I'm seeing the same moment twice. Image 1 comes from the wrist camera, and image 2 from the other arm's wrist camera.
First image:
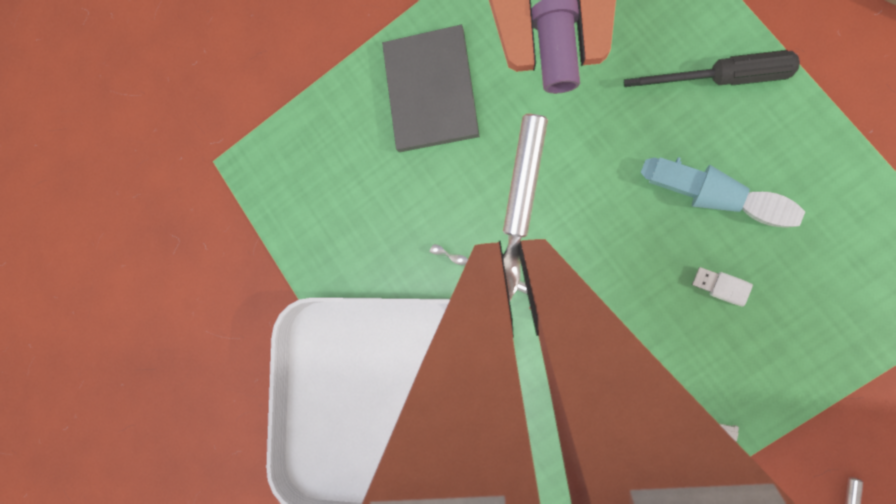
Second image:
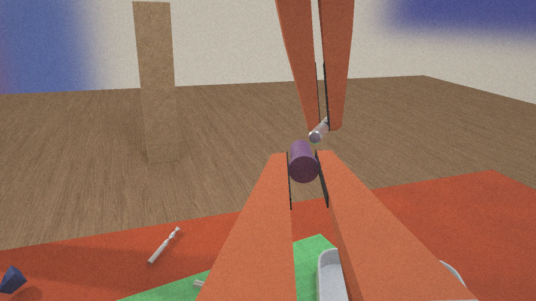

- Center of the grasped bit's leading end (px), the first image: (535,115)
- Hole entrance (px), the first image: (561,87)
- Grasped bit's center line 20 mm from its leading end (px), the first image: (523,186)
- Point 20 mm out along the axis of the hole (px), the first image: (568,155)
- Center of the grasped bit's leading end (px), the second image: (314,137)
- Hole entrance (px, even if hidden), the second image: (300,149)
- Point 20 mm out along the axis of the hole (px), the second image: (297,135)
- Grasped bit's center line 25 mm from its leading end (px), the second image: (320,130)
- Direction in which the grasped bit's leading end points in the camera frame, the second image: [-0.29, 0.20, -0.94]
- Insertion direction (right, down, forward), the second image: [-0.03, 0.39, -0.92]
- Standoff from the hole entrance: 8.3 mm
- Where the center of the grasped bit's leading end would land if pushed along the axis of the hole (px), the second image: (316,143)
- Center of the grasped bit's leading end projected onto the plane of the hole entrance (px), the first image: (533,87)

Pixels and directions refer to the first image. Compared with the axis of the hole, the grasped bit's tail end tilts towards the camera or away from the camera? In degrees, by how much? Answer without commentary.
9.9° away

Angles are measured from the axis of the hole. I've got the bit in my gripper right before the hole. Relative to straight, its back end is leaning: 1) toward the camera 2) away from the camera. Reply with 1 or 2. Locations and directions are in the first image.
2

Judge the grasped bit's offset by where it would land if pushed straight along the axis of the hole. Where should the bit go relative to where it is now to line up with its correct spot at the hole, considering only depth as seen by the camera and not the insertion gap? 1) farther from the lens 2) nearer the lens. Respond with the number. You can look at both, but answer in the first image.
1

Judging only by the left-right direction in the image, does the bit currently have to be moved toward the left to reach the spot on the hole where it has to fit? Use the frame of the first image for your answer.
No

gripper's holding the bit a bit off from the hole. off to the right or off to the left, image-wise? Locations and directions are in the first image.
to the left

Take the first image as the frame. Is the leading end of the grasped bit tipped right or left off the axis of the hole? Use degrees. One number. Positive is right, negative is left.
15.5

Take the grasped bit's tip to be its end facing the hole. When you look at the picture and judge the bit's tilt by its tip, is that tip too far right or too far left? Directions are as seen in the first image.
The tip is too far right.
